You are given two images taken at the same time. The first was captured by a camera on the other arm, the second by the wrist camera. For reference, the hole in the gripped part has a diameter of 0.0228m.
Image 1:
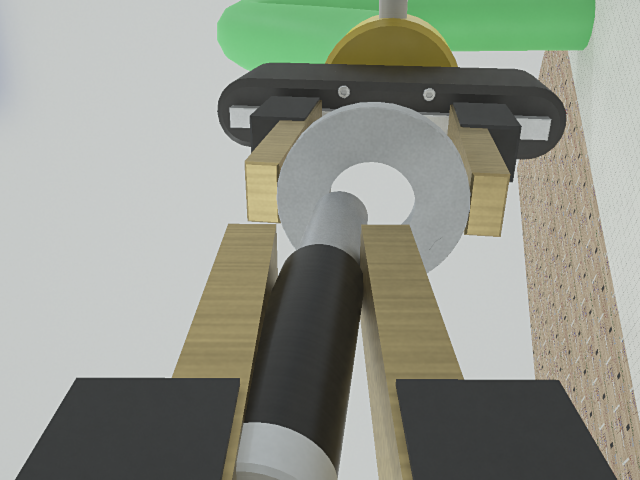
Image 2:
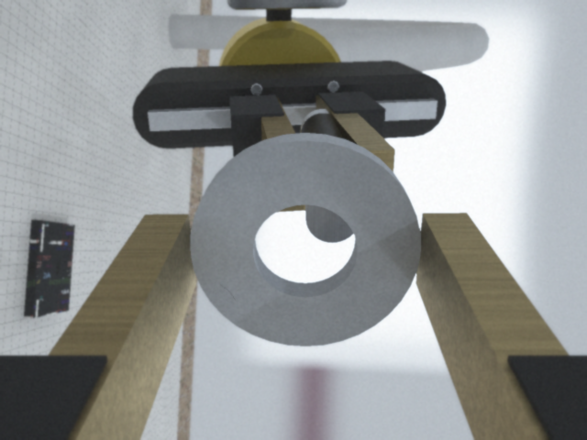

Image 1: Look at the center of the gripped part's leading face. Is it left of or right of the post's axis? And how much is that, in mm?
Right, 6.9 mm

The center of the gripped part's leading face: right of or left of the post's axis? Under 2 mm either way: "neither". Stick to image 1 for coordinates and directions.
Right

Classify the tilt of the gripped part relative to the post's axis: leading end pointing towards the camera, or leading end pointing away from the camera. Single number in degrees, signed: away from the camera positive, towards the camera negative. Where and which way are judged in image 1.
0
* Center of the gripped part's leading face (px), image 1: (371, 204)
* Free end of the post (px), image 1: (340, 217)
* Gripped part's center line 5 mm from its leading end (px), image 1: (372, 197)
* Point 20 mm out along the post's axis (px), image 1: (348, 189)
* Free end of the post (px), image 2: (332, 218)
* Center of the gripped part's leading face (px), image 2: (305, 239)
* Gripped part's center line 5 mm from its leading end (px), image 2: (305, 249)
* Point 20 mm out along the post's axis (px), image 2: (337, 256)
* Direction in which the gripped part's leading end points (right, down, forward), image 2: [0.02, -0.41, 0.91]
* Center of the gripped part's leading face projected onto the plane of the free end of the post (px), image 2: (304, 220)
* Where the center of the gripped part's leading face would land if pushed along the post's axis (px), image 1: (368, 220)

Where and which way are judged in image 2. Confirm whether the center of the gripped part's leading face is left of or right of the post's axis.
Left
